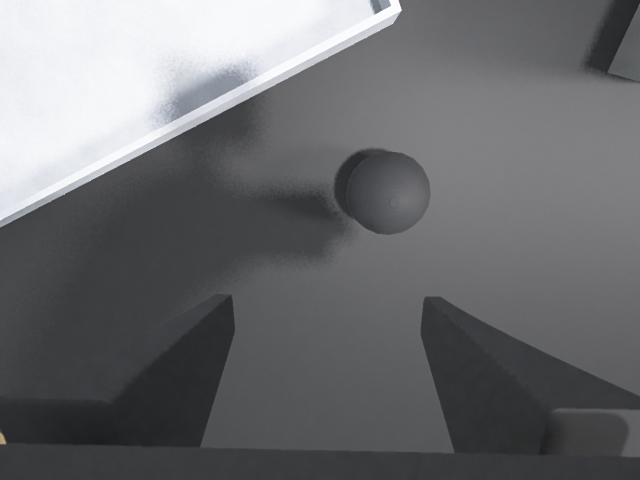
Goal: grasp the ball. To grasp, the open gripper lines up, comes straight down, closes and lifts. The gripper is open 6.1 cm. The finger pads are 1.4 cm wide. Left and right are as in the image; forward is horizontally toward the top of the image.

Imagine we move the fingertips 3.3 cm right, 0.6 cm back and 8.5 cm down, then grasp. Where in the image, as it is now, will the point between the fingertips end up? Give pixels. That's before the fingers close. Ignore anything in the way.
[387, 245]

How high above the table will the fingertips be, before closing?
2.6 cm

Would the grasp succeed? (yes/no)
no

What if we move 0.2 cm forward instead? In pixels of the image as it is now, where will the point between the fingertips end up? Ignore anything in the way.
[326, 309]

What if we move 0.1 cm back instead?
[327, 317]
